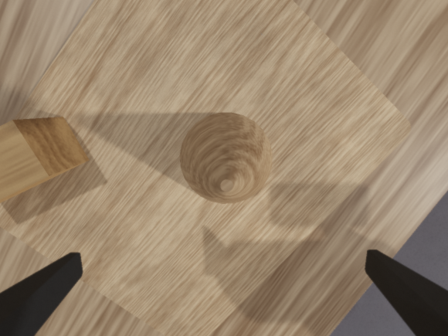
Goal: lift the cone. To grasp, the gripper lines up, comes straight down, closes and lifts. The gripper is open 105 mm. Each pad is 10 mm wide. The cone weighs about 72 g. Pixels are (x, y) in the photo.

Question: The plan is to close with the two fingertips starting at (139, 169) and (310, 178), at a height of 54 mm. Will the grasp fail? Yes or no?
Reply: No
